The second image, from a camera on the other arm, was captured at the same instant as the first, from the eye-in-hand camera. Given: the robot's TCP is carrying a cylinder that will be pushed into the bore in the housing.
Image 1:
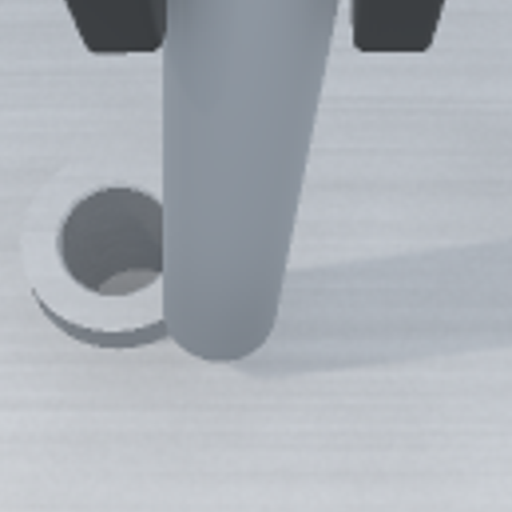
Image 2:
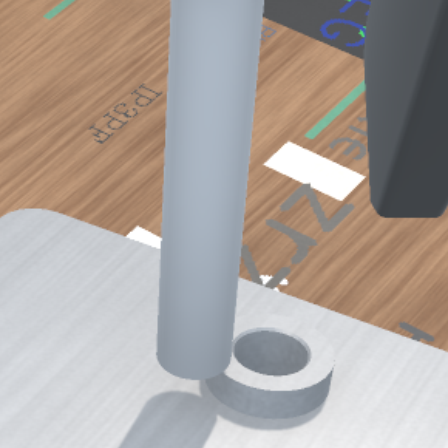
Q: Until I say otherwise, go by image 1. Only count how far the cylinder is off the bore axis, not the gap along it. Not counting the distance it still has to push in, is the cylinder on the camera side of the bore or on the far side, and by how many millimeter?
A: On the camera side, 10.0 mm.

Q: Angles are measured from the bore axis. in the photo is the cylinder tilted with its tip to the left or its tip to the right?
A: left

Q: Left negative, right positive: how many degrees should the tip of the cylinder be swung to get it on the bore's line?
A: 4°

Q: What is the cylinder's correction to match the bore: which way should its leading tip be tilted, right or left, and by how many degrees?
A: Right, 4 degrees

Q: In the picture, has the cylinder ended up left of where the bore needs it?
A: No
